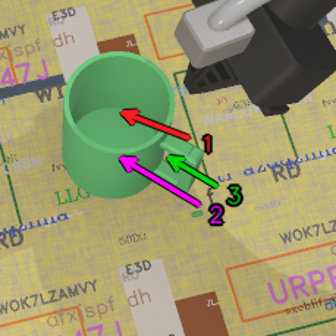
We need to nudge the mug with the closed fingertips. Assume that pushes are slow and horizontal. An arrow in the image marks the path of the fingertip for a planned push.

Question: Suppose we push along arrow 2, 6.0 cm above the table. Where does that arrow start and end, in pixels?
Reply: From [198, 204] to [122, 158]

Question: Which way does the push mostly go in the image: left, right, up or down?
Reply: left

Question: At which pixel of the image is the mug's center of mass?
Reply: [122, 135]

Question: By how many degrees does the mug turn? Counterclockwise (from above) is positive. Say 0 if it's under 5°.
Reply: -7
